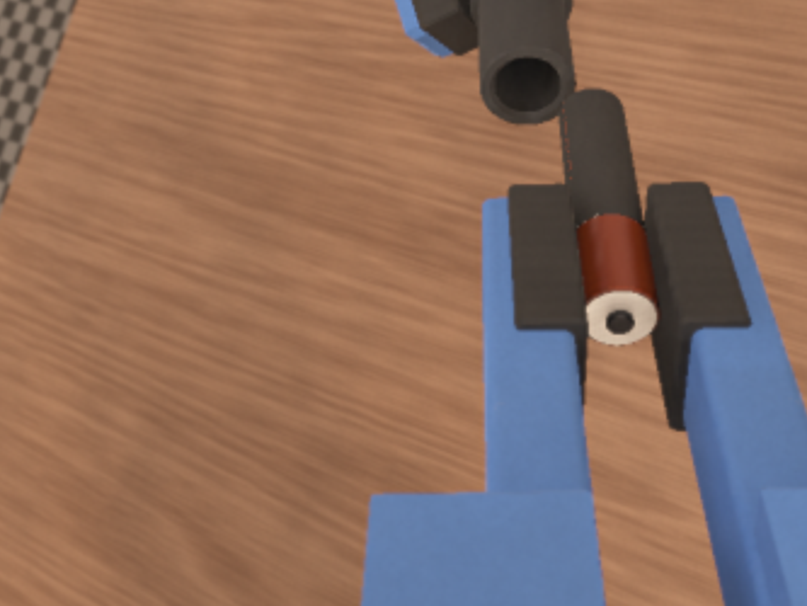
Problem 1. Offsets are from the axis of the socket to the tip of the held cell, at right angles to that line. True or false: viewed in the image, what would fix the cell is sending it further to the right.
False
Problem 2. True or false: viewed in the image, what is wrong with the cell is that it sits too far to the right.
True
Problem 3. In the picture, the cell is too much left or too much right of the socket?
Too much right
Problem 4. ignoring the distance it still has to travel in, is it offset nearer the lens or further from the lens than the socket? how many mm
further from the lens, 2.4 mm
